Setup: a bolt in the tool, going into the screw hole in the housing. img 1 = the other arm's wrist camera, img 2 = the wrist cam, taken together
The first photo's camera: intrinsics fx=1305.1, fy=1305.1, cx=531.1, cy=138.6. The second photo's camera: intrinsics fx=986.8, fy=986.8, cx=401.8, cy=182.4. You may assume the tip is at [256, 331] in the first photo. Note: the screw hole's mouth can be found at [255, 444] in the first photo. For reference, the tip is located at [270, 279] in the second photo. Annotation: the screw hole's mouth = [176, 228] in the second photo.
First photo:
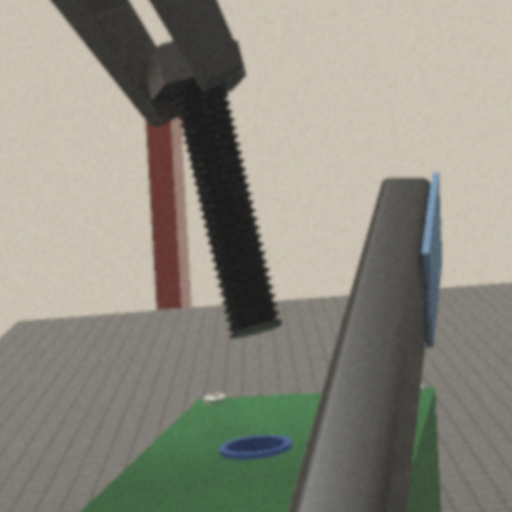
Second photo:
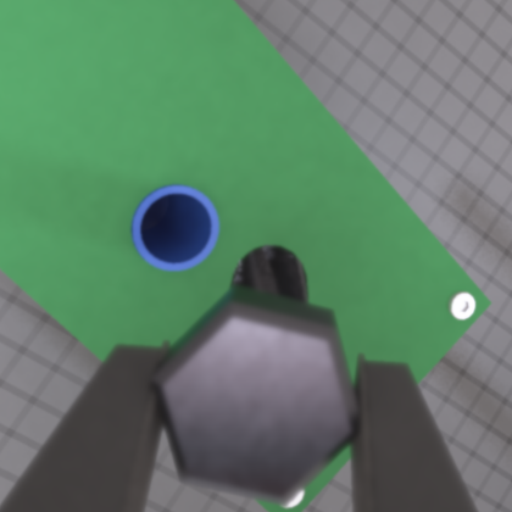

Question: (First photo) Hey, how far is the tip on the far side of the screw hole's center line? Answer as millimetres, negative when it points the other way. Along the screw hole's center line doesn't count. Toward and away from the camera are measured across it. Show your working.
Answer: The first photo: tip at [256, 331], screw hole at [255, 444]
The second photo: tip at [270, 279], screw hole at [176, 228]
Let g be the gap along the axis, d the offset away from the first photo's camera, and s the offset to the right in the first photo
s ≈ 1.5 mm
In the first photo it looks 23.4 mm out along the axis: 0.97 g + 0.25 d = 23.4
In the second photo it looks 17.0 mm out along the axis: 0.26 g - 0.97 d - 0.04 s = 17.0
Solving: g = 26.8 mm, d = -10.4 mm
Answer: -10.4
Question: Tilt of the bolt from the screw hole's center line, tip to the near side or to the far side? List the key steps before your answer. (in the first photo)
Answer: If it were straight, the bolt would be seen about 80° from end-on
It's seen about 96° from end-on
Its rear end leans 96 - 80 = 16° to the far side, so its tip points to the near side
Answer: near side
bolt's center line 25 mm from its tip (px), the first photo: [230, 220]
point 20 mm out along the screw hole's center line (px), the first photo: [250, 355]
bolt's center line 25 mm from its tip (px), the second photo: [267, 314]
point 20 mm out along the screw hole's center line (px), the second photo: [202, 246]
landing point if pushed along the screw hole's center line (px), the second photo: [227, 251]
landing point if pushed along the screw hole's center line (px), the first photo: [263, 455]
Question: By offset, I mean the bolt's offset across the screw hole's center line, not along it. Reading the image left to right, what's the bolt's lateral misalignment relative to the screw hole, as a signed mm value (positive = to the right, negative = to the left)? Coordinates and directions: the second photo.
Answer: +9.3 mm
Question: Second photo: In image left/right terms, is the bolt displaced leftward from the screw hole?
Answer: No
